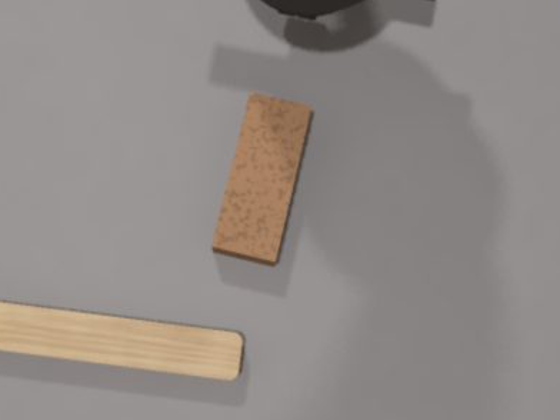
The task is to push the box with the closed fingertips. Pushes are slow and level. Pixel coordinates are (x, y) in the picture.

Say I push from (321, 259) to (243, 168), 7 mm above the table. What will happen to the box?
It slides, and turns clockwise by about 35° (seen from above).
